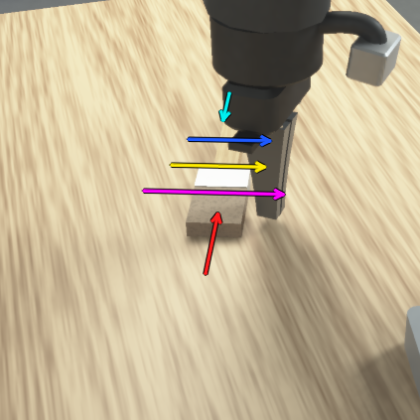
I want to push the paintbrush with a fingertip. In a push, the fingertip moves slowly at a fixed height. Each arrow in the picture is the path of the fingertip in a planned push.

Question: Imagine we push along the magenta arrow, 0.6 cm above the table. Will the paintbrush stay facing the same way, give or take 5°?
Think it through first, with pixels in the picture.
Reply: The push goes from (144, 190) to (283, 194).
In the picture, it goes mostly right.
The center of mass is at (225, 174).
The push's line passes below the center of mass.
Pushing right, below the center of mass, turns it counterclockwise.
Answer: No
